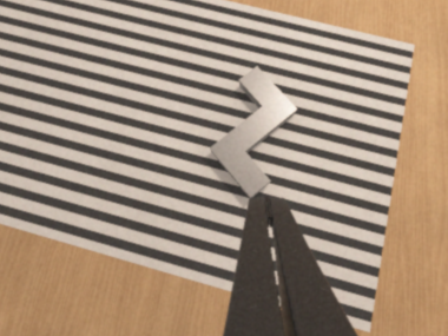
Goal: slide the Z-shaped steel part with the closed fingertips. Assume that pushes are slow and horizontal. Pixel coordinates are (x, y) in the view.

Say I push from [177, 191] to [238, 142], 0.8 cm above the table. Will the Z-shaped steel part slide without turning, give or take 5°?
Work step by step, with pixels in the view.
In the view, it goes mostly right.
The center of mass is at [253, 130].
The push's line passes through the center of mass.
Pushing right, through the center of mass, slides it with almost no turn.
Answer: Yes
